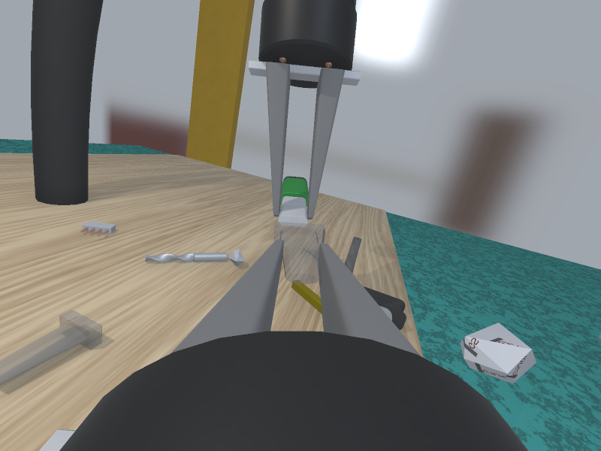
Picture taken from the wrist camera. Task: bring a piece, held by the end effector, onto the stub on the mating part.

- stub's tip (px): [292, 221]
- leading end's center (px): [298, 234]
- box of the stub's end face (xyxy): [278, 215, 307, 226]
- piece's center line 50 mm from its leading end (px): [302, 274]
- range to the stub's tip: 20.5 cm
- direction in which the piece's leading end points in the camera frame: [-0.04, -0.37, 0.93]
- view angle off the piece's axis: 24°
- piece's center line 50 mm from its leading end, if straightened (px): [298, 273]
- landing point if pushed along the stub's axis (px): [298, 221]
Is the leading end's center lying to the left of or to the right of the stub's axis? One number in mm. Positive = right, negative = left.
+4.4
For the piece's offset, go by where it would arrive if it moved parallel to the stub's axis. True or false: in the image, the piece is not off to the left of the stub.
True
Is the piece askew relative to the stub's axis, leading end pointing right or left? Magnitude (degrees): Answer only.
left, 2°
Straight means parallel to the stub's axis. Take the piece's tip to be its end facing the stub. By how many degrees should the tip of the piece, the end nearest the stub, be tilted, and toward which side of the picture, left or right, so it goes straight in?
2° to the right
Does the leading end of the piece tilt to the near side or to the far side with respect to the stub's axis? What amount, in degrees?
near side, 1°
